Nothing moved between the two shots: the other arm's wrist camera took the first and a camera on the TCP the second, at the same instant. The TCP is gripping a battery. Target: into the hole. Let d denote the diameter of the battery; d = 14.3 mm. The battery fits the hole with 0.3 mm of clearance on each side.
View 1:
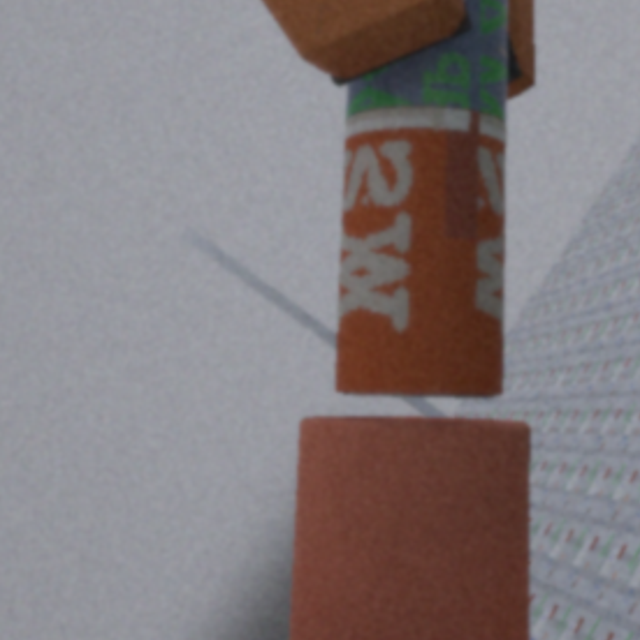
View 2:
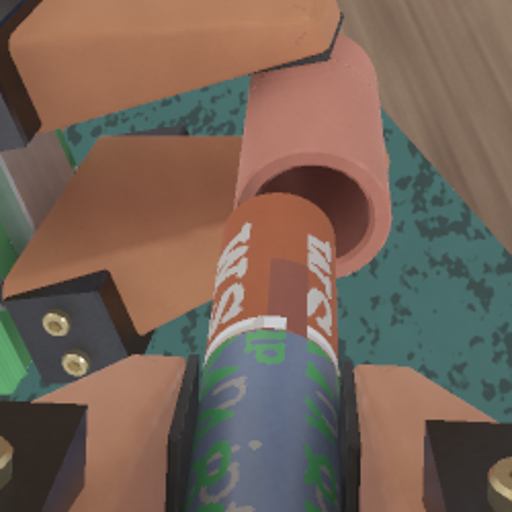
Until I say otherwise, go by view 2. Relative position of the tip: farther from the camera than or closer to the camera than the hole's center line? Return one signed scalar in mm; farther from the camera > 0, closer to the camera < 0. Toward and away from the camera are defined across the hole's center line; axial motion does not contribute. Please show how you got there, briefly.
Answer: View 2: tip at (278, 239), hole at (312, 218)
View 1: tip at (419, 396), hole at (415, 419)
Let g be the gap along the axis, d the offset away from view 2's camera, and s the offset to the right in view 2
s ≈ -4.2 mm
In view 2 it looks 2.6 mm out along the axis: 0.59 g + 0.8 d + 0.02 s = 2.6
In view 1 it looks 1.9 mm out along the axis: 1.0 g - 0.01 d + 0.03 s = 1.9
Solving: g = 2.0 mm, d = 1.8 mm
=> +1.8
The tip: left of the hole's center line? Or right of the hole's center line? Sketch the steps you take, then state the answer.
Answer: Tip at (278, 239), hole at (312, 218)
Gap along the axis ≈ 2.0 mm
Pushed straight in, it lands at (279, 228)
Its miss has a component of 32.8 px left
Scale that way ≈ 7.82 px/mm
Offset = 32.8 / 7.82 = 4.2 mm
=> left
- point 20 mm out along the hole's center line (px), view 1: (421, 195)
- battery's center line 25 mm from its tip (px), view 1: (426, 109)
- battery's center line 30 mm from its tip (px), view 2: (267, 434)
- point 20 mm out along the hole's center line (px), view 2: (311, 332)
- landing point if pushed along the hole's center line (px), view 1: (418, 421)
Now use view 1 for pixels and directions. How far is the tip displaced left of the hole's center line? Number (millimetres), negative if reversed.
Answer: -0.3
